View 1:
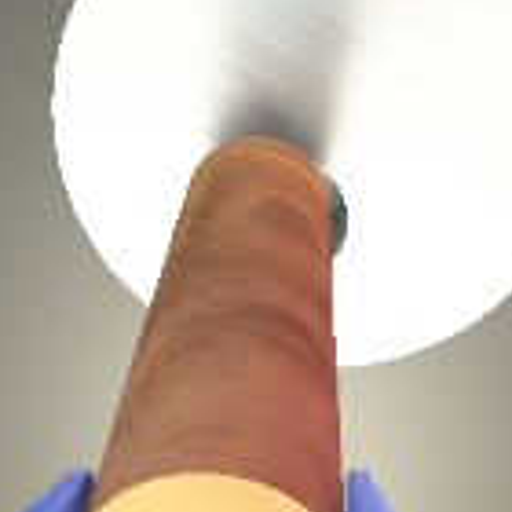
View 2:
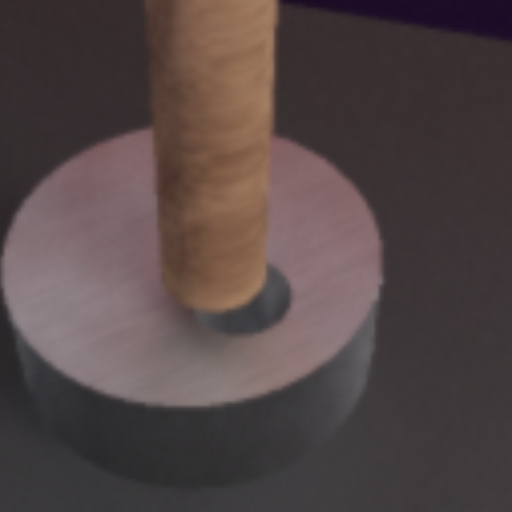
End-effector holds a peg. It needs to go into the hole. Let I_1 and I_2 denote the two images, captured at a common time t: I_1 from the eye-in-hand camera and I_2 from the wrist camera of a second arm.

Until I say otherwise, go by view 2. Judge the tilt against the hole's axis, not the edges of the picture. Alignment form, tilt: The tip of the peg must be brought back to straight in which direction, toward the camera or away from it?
The tip must be brought back 2° away from the camera.
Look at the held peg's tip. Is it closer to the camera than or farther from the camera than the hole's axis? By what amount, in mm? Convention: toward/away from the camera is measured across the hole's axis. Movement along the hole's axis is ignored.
0.0 mm
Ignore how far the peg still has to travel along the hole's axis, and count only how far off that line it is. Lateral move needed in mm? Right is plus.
6.9 mm
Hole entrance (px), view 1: (279, 219)
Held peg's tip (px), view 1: (256, 206)
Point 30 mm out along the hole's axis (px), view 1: (267, 277)
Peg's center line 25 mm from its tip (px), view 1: (250, 254)
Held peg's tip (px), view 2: (212, 271)
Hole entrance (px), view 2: (240, 295)
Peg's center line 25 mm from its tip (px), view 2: (212, 199)
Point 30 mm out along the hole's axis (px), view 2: (238, 214)
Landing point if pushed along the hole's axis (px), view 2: (213, 295)
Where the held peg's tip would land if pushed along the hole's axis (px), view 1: (261, 190)
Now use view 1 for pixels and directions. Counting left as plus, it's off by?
4.7 mm
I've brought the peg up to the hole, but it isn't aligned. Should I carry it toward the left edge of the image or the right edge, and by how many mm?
The right edge, 4.7 mm
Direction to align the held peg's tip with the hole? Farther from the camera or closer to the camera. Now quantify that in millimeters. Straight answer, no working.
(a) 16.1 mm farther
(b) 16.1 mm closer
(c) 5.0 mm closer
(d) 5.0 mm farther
d
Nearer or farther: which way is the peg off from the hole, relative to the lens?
Nearer
